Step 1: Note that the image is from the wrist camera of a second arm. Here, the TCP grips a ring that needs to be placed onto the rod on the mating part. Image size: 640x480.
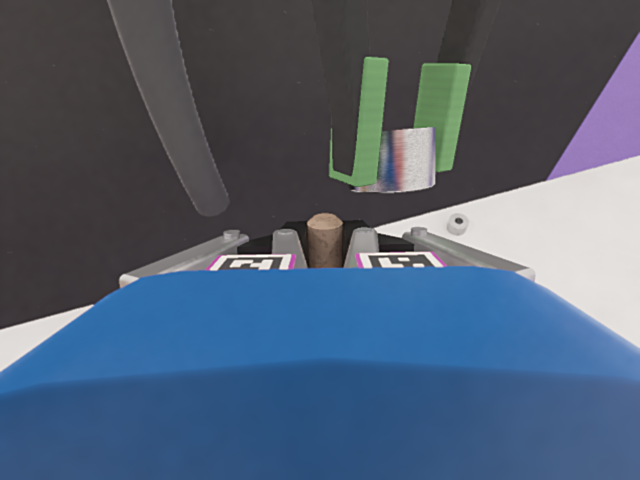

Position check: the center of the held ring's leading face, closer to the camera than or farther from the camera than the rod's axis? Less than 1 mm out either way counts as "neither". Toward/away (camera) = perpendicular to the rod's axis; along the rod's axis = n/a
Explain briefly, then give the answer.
Leading end at (390, 185), rod at (324, 217)
Gap along the axis ≈ 8.3 mm
Pushed straight on, it lands at (389, 208)
Its miss has a component of 9.5 px farther from the camera
Scale that way ≈ 0.96 px/mm
Offset = 9.5 / 0.96 = 9.9 mm
Final answer: Farther
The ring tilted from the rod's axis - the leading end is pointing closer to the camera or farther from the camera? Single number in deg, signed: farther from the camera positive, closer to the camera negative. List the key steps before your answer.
Leading end at (390, 185)
10 mm back along its center line: (390, 156)
If it were straight, that would be at (392, 156)
The difference has a component of 0.7 px farther from the camera
At about 0.6 px/mm, that's 0.7 / 0.6 = 1.2 mm
Its back end leans asin(1.2 / 10) = 7° that way, so its leading end points closer to the camera
Final answer: -7
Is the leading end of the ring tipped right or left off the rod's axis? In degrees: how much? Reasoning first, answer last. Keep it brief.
Leading end at (390, 185)
10 mm back along its center line: (390, 156)
If it were straight, that would be at (392, 156)
The difference has a component of 2.2 px left
At about 3.02 px/mm, that's 2.2 / 3.02 = 0.7 mm
Its back end leans asin(0.7 / 10) = 4° that way, so its leading end points right
Final answer: 4° right
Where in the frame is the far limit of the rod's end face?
(325, 213)
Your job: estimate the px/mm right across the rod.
3.0
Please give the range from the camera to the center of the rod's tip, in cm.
11.9 cm
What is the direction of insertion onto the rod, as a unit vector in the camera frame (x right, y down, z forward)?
[0.02, 0.92, 0.40]
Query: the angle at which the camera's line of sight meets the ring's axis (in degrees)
82
